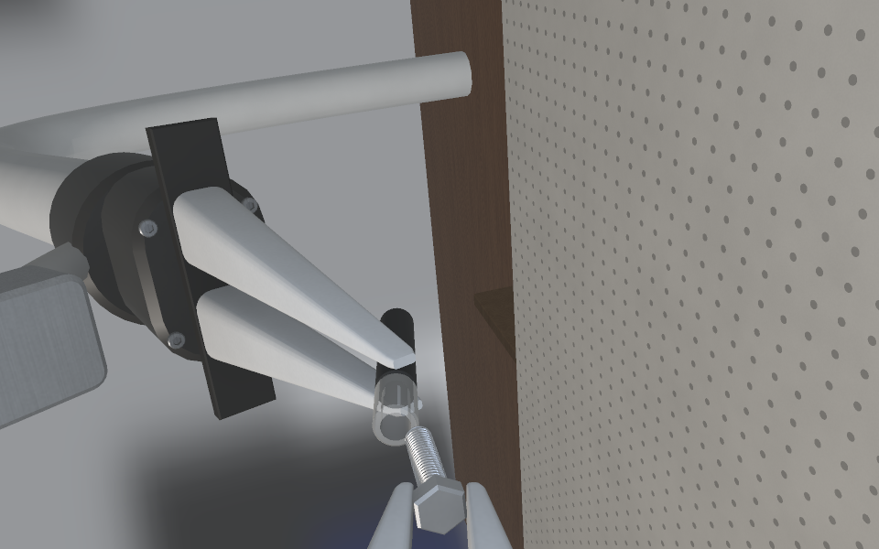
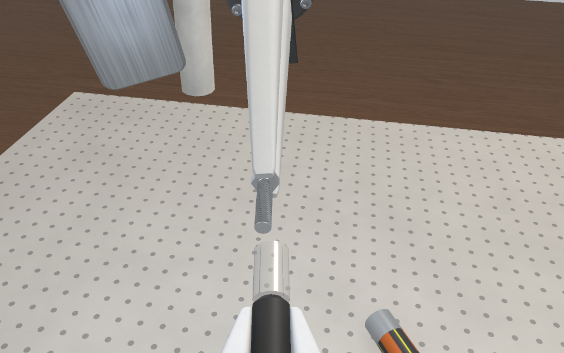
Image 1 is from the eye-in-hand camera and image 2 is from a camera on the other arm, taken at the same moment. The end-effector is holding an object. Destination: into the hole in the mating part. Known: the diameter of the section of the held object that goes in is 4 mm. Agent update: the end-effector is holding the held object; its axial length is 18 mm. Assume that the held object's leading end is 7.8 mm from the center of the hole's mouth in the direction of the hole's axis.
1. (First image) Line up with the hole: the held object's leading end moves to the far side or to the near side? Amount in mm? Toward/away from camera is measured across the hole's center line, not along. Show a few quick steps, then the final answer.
The first image: tip at (418, 437), hole at (395, 426)
The second image: tip at (262, 228), hole at (271, 248)
Let g be the gap along the axis, d the offset away from the first image's camera, and s the offset to the right in the first image
s ≈ 3.3 mm
In the first image it looks 1.5 mm out along the axis: 0.48 g + 0.88 d - 0.03 s = 1.5
In the second image it looks 4.6 mm out along the axis: 0.84 g + 0.06 d - 0.54 s = 4.6
Solving: g = 7.8 mm, d = -2.4 mm
So: 2.4 mm to the far side

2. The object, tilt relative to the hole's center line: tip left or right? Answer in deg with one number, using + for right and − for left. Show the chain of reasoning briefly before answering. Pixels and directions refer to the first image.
Tip at (418, 437)
10 mm back along its center line: (430, 475)
If it were straight, that would be at (420, 476)
The difference has a component of 10.0 px right
At about 7.68 px/mm, that's 10.0 / 7.68 = 1.3 mm
Its tail end leans asin(1.3 / 10) = 7° that way, so its tip points left
So: -7
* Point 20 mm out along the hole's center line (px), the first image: (394, 503)
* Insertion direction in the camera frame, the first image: [-0.05, -0.30, 0.95]
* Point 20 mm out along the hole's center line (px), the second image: (272, 178)
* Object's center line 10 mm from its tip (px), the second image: (264, 198)
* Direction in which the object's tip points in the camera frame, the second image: [0.00, 0.66, -0.75]
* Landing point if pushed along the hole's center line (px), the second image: (262, 257)
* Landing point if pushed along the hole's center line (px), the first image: (417, 411)

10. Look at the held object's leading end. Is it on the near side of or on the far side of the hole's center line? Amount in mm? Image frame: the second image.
3.6 mm to the far side

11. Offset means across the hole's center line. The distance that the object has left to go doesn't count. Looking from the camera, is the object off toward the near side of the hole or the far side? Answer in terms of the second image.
Far side
